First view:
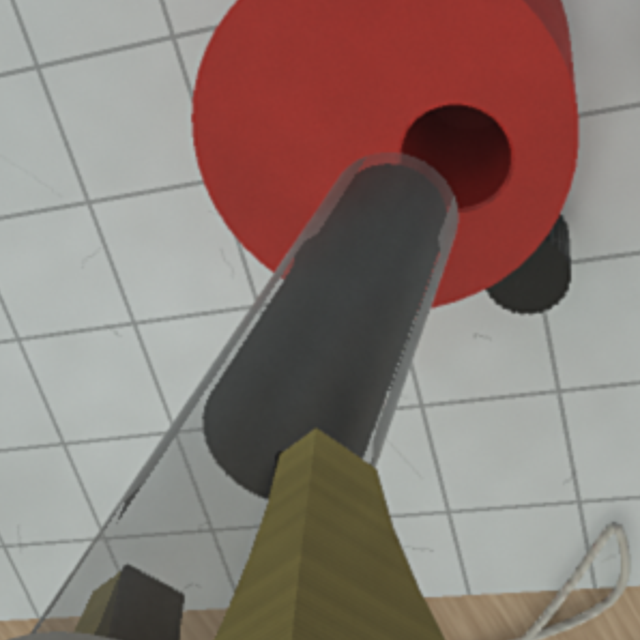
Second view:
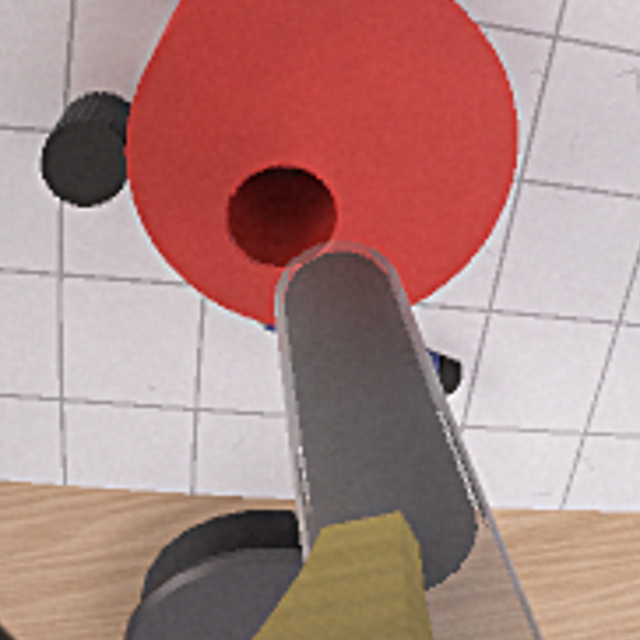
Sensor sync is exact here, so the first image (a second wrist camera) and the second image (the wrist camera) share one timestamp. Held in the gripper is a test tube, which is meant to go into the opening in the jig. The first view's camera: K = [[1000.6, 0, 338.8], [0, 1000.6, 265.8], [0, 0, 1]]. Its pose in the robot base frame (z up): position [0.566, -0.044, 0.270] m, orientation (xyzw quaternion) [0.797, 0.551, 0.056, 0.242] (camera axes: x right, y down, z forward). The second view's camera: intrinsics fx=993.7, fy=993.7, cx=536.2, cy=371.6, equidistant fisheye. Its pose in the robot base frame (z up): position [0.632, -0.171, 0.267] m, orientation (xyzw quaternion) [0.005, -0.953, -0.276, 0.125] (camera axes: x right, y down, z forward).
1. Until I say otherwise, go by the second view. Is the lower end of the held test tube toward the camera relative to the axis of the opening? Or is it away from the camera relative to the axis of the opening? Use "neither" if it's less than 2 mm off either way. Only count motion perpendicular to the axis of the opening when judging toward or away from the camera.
toward
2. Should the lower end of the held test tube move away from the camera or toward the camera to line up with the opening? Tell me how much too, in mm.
3.7 mm away
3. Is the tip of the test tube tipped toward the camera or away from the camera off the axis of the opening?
away
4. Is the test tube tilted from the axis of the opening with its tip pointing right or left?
left
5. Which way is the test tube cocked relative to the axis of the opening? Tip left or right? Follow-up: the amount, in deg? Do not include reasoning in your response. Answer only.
2 degrees left
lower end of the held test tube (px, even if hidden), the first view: (393, 212)
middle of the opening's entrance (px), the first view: (455, 158)
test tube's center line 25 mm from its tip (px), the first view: (362, 276)
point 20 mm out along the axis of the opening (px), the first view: (447, 194)
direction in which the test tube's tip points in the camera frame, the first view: [0.24, -0.43, 0.87]
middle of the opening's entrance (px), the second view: (282, 219)
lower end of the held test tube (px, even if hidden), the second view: (338, 299)
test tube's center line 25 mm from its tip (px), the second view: (354, 366)
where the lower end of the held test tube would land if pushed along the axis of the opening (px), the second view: (325, 199)
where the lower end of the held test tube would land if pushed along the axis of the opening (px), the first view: (421, 125)
